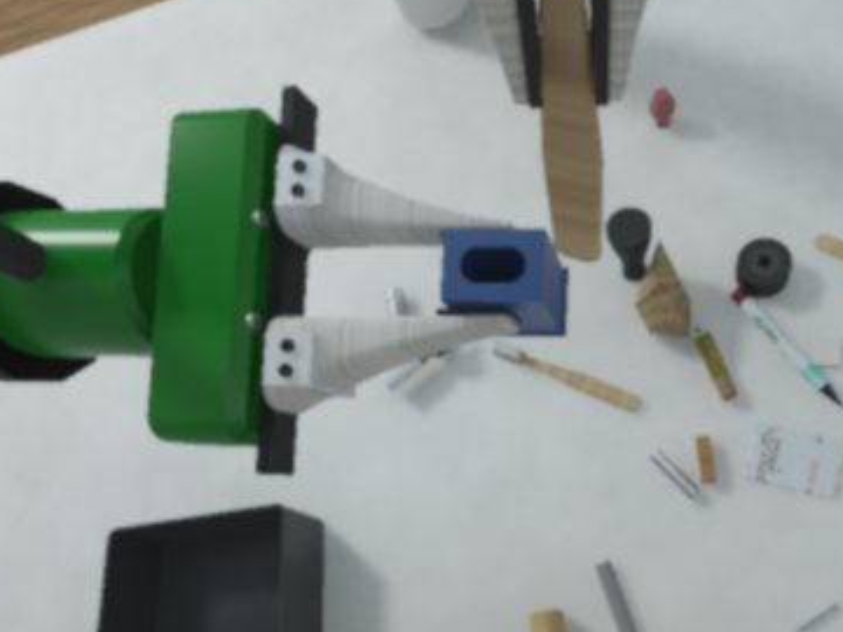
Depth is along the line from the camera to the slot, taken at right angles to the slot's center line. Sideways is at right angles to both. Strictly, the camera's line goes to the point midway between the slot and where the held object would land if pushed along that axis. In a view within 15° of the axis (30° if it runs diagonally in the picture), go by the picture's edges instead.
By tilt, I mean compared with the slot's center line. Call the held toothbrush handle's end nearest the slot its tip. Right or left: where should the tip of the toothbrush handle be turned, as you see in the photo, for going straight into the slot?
right

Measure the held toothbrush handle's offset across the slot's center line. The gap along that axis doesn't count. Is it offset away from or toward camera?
Toward

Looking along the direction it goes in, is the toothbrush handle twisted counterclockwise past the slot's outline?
No.

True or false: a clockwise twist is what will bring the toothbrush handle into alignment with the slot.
False

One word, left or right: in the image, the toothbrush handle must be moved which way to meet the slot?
left

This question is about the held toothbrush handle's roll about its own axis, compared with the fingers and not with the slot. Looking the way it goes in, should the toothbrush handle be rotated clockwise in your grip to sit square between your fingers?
No
